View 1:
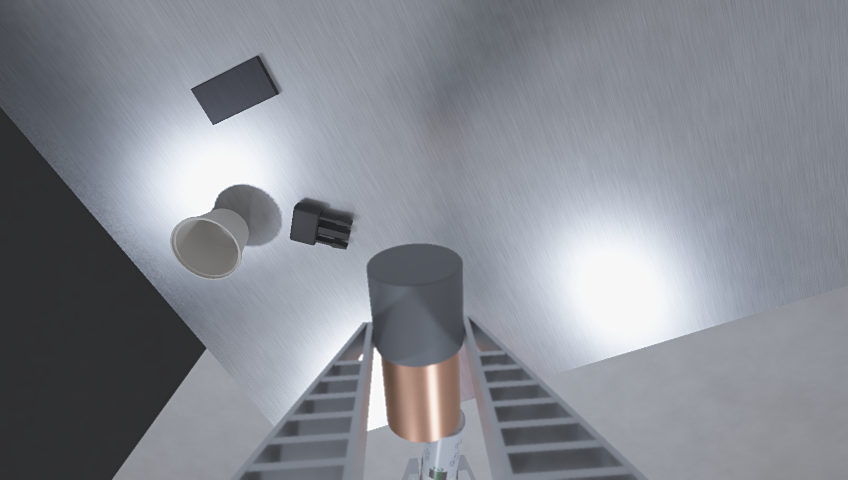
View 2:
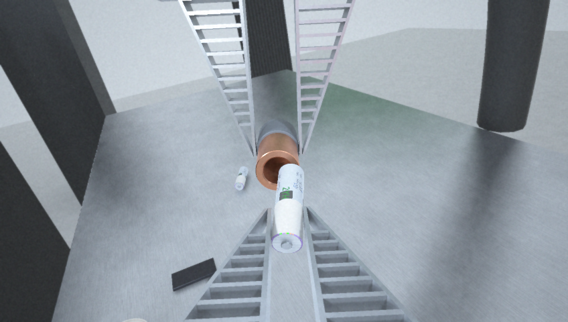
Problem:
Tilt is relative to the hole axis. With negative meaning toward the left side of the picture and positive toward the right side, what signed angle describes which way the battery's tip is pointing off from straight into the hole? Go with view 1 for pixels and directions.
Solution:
+5.3°
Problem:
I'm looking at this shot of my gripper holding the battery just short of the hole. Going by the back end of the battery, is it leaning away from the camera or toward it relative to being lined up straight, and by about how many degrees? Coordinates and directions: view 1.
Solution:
Away from the camera, 12.0°
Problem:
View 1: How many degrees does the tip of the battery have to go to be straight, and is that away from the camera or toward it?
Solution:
12.0°, away from the camera
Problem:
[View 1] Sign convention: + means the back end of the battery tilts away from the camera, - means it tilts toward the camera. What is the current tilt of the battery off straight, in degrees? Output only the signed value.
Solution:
+12.0
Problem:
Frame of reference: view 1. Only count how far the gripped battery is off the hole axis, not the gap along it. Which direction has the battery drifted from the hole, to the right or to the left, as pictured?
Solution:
It has drifted to the right.
